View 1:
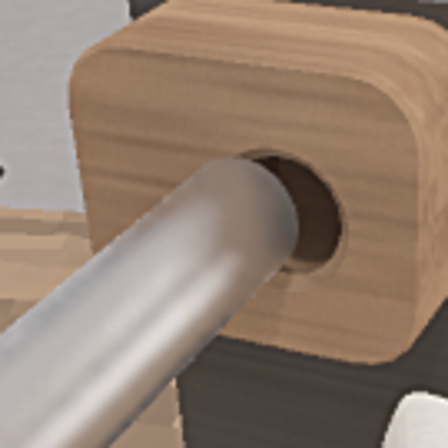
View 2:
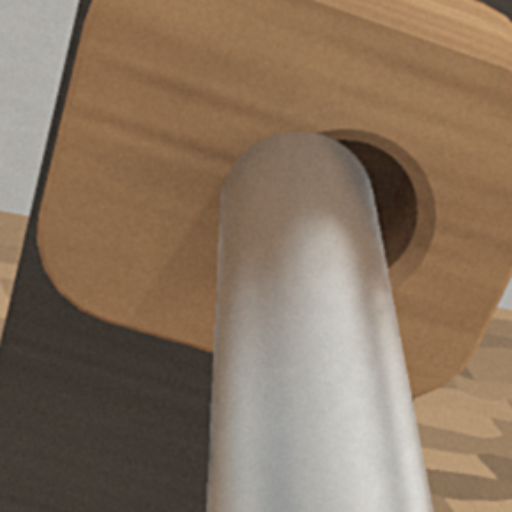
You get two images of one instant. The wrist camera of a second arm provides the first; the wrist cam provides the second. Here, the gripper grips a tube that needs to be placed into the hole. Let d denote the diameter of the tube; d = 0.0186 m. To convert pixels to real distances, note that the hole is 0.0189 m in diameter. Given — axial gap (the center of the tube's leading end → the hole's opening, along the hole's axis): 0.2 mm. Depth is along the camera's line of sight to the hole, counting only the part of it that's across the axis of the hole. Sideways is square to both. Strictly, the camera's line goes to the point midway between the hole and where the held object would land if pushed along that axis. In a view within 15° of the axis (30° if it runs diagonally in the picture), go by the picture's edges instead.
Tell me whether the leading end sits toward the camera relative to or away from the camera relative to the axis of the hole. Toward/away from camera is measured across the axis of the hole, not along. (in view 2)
toward
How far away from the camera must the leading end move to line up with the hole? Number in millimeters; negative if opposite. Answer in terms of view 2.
2.5
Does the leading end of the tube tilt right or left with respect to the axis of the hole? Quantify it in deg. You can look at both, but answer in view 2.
left, 0.4 degrees
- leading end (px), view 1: (242, 216)
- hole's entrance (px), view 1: (278, 222)
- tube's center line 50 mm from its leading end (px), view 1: (62, 385)
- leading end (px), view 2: (296, 207)
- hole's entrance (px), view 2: (342, 221)
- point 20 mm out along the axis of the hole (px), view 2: (351, 294)
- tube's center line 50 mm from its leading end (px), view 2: (312, 423)
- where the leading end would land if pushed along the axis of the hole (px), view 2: (296, 206)
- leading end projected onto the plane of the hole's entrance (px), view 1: (243, 215)
